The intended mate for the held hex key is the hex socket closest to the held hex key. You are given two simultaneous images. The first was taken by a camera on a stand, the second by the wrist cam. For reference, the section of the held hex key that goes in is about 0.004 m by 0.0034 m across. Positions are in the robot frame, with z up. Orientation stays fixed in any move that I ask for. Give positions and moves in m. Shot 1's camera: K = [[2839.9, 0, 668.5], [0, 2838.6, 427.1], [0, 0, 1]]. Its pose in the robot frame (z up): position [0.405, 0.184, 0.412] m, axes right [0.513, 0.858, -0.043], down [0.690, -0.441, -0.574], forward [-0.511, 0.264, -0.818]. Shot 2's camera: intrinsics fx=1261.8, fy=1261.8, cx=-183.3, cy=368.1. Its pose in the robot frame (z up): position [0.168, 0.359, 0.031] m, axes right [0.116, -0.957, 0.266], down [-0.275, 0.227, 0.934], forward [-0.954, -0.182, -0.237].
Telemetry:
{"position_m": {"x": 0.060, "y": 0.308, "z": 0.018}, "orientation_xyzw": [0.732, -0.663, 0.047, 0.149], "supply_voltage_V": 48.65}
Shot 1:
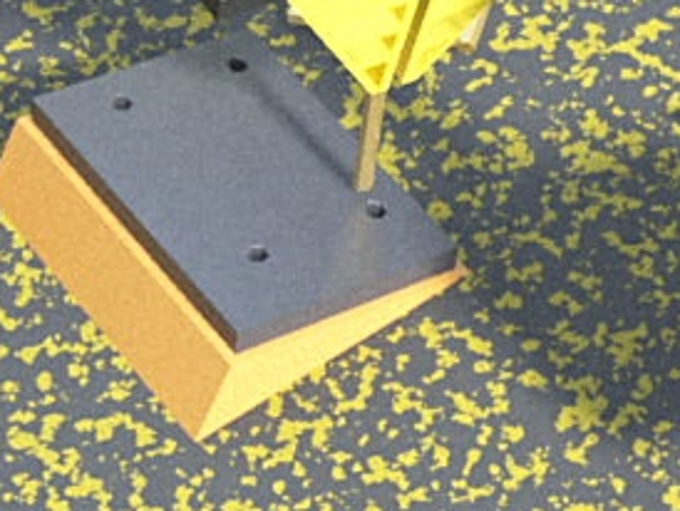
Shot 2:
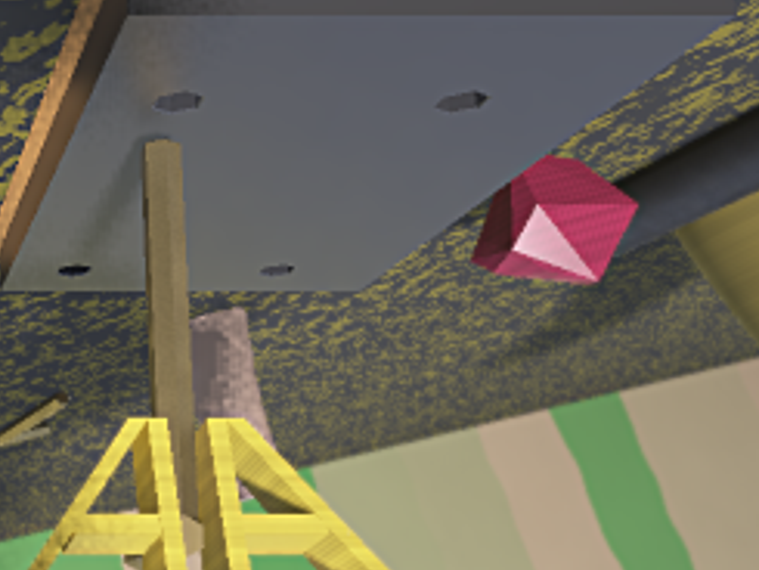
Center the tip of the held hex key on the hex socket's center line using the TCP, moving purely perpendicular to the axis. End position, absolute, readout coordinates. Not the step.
{"x": 0.065, "y": 0.308, "z": 0.018}
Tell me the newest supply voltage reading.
48.65 V
